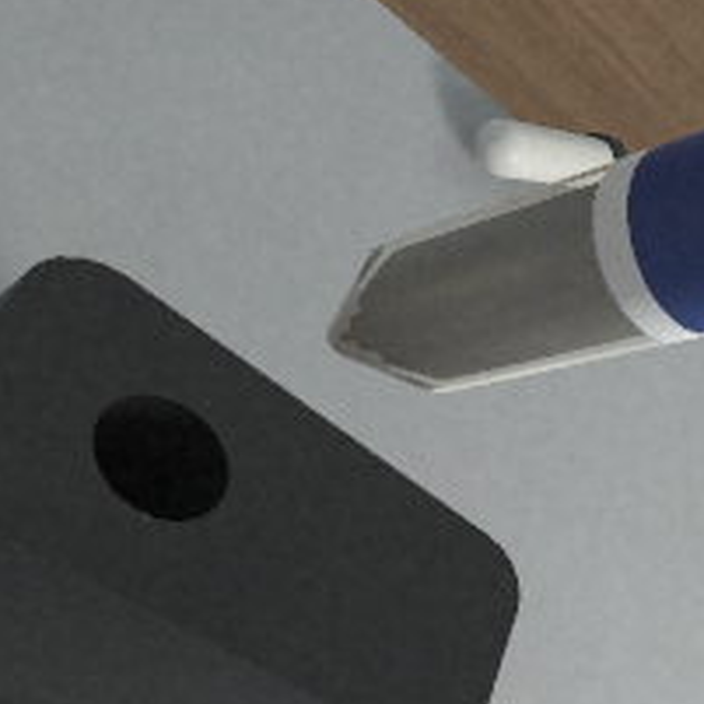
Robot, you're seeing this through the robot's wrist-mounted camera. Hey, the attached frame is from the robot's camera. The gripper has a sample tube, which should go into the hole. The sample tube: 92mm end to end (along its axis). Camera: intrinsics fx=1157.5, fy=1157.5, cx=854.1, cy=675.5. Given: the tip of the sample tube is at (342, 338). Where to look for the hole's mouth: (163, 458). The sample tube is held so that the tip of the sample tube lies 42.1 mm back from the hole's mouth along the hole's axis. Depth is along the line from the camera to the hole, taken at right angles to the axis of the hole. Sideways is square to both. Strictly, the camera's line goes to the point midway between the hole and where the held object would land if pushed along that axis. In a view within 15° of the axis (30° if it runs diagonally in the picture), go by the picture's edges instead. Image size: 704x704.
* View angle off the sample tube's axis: 37 degrees
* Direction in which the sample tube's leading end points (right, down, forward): [-0.85, 0.01, 0.53]
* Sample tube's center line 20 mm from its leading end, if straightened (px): (460, 268)
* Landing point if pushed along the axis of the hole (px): (150, 452)

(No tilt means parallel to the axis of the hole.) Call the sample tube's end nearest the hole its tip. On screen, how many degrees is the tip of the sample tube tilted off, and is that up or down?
9°, up

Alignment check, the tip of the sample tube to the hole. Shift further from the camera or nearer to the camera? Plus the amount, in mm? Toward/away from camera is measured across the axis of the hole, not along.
1.0 mm further

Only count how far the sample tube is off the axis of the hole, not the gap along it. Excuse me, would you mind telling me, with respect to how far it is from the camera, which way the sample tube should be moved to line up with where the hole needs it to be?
Farther from the camera
